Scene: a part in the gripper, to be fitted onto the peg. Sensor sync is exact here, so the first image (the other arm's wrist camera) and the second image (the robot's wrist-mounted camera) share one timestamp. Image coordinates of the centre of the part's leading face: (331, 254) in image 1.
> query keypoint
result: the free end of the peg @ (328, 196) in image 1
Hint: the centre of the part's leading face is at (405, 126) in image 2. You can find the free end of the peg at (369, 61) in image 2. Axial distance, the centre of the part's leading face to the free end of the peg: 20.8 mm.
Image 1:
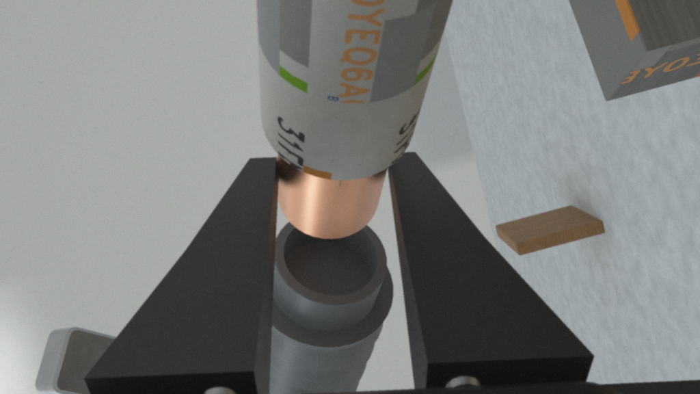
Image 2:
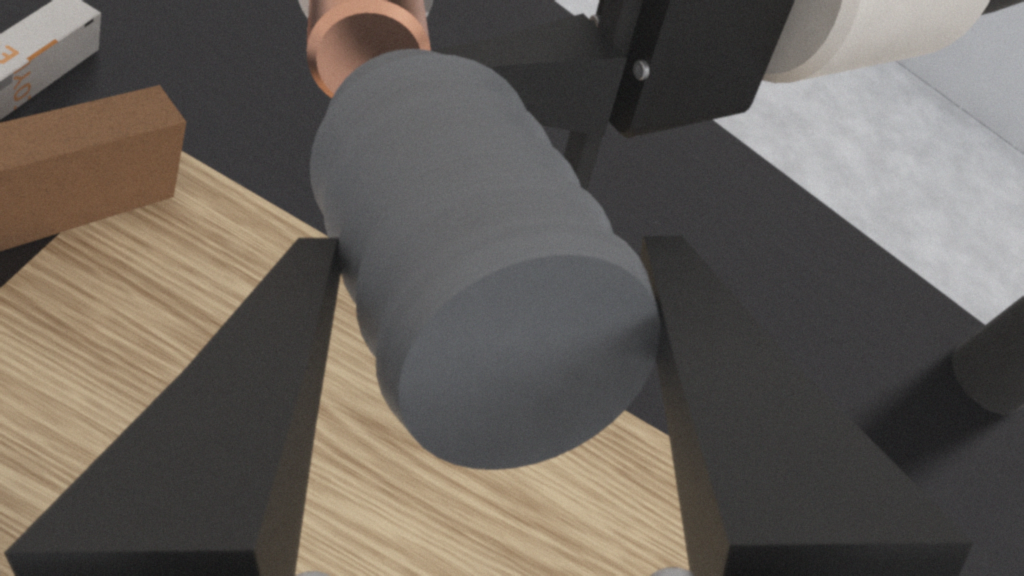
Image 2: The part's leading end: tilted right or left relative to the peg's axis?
left
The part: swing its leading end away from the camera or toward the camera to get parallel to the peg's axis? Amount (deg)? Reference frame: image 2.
toward, 4 deg
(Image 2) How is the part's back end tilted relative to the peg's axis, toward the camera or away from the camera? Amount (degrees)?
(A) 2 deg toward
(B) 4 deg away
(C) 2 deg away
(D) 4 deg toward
D
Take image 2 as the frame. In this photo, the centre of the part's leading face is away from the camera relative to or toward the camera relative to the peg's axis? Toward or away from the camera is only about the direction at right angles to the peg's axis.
away
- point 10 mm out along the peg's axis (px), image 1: (325, 215)
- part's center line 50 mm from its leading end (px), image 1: (308, 341)
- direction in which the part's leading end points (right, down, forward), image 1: [0.17, -0.63, -0.76]
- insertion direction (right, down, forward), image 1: [0.09, -0.48, -0.87]
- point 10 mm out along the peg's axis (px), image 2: (370, 86)
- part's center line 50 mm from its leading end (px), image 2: (484, 275)
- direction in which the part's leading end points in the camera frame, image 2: [-0.32, -0.58, 0.75]
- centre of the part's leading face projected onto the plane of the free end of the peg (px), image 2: (400, 71)
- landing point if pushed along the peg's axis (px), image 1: (336, 219)
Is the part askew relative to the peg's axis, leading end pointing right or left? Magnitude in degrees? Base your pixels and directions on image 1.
right, 4 deg
